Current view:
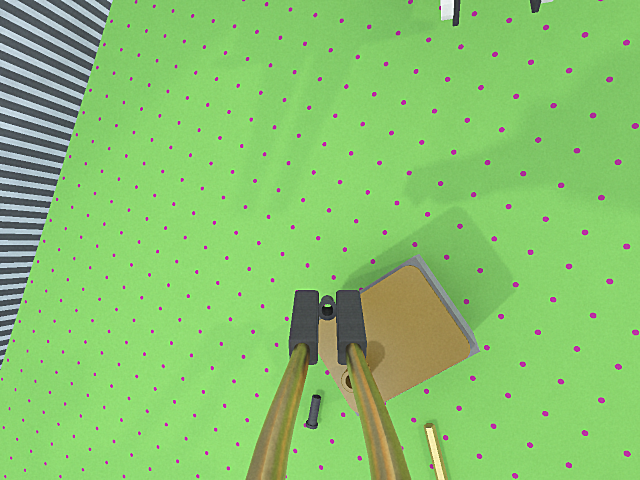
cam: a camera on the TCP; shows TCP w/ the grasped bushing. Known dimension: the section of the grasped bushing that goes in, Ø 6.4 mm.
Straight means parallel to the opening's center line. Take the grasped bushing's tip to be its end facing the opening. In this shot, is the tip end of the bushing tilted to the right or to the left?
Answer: It's tilted to the left.
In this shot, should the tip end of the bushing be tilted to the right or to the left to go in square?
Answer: It should be tilted to the right.
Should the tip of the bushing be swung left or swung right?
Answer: It should be swung right.
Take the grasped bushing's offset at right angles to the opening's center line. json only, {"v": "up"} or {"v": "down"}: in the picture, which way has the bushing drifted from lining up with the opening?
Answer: {"v": "up"}
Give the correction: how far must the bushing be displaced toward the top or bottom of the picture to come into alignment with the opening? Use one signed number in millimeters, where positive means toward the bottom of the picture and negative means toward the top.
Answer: +40.4 mm
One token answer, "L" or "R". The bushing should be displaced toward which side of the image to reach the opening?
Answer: R
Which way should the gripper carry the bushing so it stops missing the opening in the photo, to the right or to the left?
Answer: It should carry it to the right.
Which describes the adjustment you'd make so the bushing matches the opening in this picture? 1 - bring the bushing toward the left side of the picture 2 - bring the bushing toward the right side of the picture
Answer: 2
